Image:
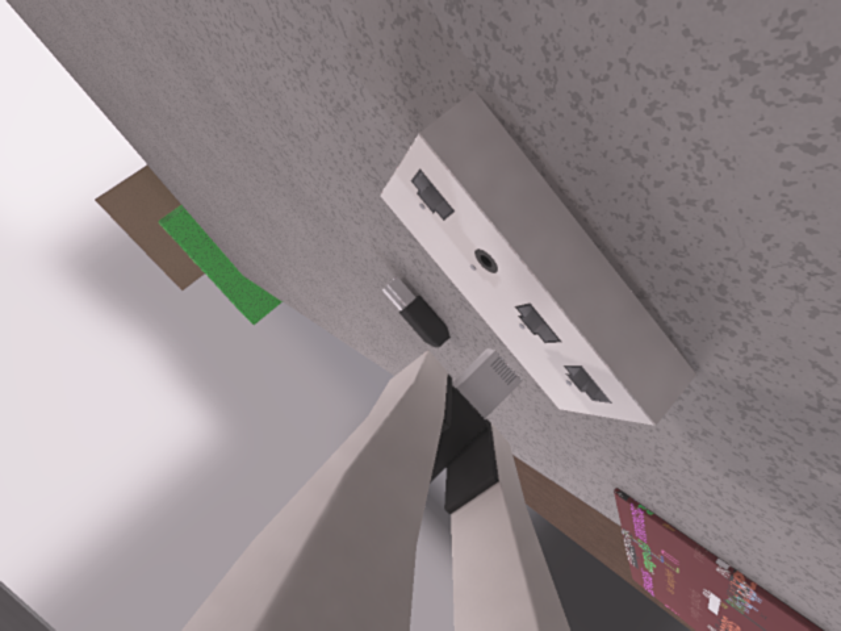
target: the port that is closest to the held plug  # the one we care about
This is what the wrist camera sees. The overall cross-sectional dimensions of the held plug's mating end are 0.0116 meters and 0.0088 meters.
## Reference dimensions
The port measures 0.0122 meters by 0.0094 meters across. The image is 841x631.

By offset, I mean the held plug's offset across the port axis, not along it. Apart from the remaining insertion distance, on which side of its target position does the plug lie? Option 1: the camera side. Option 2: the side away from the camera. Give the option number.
2
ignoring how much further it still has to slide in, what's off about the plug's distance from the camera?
it's too far
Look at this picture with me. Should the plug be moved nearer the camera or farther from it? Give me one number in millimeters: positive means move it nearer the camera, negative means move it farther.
+6.8 mm
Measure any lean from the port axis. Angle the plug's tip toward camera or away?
away
